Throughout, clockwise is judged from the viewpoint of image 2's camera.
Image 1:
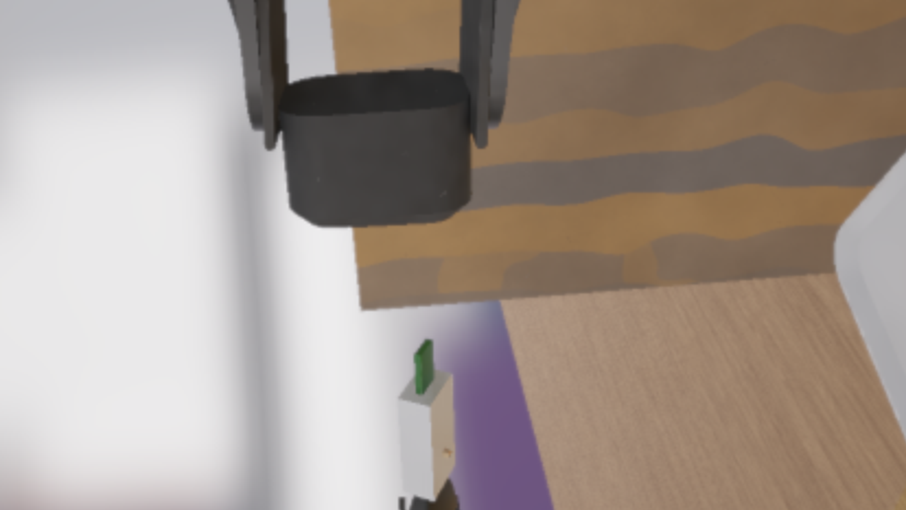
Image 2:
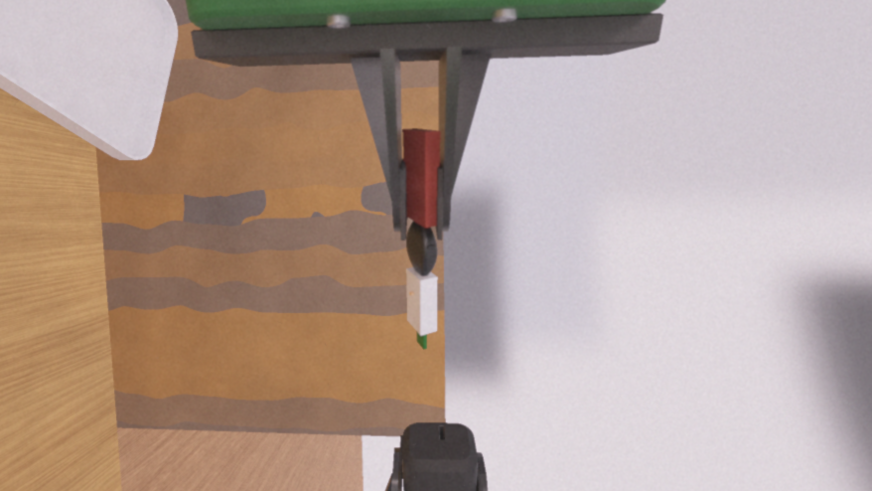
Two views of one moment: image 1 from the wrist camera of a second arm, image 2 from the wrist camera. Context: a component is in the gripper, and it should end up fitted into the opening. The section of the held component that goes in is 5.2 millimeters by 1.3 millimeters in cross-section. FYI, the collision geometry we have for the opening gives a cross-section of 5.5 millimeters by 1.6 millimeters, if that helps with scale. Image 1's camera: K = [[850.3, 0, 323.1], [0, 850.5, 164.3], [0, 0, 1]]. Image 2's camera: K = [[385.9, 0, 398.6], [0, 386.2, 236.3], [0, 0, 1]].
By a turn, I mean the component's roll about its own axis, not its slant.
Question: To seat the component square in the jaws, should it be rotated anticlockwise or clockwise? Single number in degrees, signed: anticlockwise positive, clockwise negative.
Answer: -26
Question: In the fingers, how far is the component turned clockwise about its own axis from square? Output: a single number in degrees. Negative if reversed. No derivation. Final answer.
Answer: -26
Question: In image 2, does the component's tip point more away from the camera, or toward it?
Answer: away
